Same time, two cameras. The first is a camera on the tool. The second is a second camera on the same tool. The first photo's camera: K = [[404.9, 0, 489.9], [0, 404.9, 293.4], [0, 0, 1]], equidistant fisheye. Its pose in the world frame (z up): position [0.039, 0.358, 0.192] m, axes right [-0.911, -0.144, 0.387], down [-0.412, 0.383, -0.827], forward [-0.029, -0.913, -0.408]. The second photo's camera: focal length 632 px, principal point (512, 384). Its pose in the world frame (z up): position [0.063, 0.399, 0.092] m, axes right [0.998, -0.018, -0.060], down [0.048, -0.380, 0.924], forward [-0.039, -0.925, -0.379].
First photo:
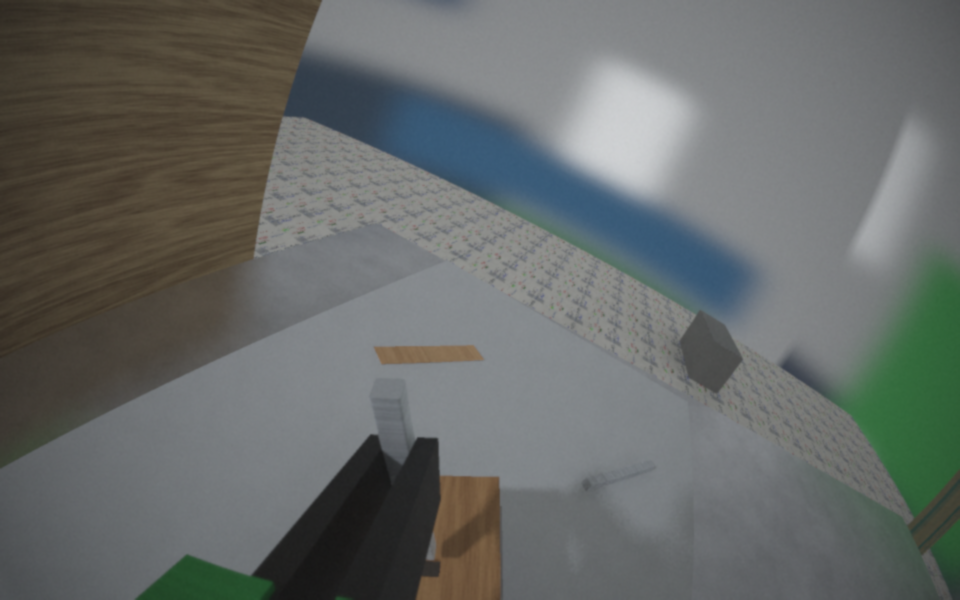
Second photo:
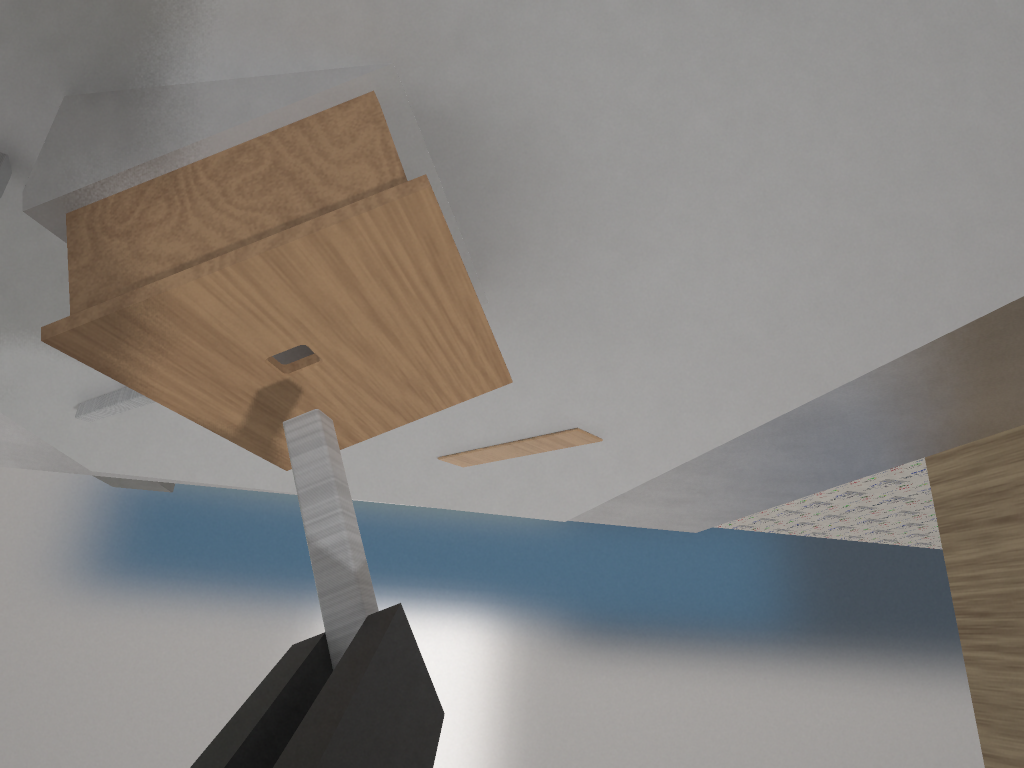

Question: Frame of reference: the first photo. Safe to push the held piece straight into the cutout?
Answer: Yes. It's lined up and straight, so slide it straight in.

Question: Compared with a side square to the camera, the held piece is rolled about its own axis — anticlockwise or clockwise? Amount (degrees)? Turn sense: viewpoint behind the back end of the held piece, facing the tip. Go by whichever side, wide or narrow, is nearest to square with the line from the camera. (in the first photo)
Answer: Clockwise, 19 degrees

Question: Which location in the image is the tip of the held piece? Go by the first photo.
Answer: (425, 550)

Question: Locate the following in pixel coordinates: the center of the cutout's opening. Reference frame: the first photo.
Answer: (429, 567)

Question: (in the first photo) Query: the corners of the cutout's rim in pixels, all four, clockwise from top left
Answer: (420, 557), (440, 558), (439, 576), (417, 575)

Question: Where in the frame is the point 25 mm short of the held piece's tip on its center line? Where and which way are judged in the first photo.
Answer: (415, 515)

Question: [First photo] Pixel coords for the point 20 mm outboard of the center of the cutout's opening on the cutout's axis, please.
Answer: (423, 544)

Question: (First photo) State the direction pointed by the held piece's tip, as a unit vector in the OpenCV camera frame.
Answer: [0.00, 0.90, 0.44]

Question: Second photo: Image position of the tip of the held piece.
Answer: (308, 421)

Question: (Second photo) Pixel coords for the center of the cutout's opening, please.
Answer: (294, 361)

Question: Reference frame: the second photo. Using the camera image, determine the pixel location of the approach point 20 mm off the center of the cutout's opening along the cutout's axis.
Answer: (313, 447)

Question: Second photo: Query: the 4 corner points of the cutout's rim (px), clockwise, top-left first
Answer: (265, 360), (304, 344), (322, 362), (285, 376)

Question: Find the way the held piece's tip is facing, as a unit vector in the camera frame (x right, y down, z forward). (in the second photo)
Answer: [-0.33, -0.85, 0.42]

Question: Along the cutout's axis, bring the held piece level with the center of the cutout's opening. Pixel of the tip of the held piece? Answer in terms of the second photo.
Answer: (295, 361)

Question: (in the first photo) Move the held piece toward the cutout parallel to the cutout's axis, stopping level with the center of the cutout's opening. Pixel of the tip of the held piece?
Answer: (429, 566)

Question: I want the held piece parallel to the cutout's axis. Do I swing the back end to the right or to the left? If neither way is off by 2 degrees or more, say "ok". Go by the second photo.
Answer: ok

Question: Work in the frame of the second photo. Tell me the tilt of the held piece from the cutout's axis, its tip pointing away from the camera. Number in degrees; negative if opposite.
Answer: 0
